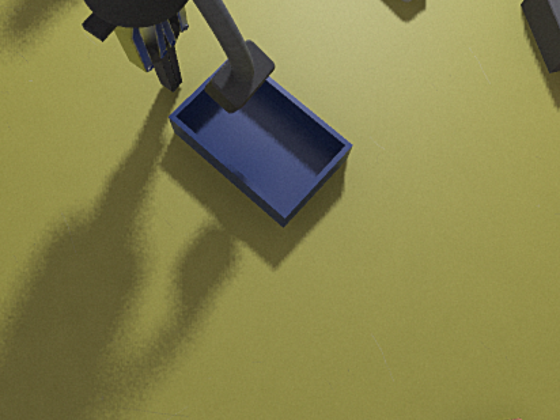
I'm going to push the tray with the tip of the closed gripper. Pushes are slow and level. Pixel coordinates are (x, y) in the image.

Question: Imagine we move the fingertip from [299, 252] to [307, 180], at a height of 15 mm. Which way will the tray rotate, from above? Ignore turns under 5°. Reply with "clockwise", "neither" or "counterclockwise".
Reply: counterclockwise
